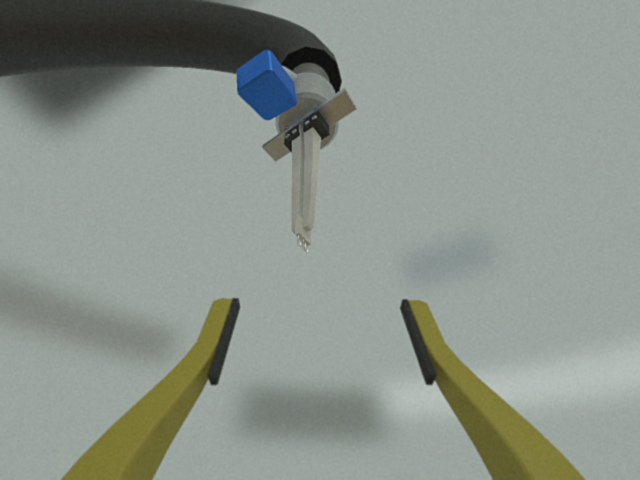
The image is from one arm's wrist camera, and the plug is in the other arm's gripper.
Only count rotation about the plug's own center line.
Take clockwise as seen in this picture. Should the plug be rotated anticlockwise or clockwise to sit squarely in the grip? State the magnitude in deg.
Anticlockwise, 5°

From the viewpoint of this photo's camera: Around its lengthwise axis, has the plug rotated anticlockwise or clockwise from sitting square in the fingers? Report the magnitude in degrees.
Clockwise, 5°
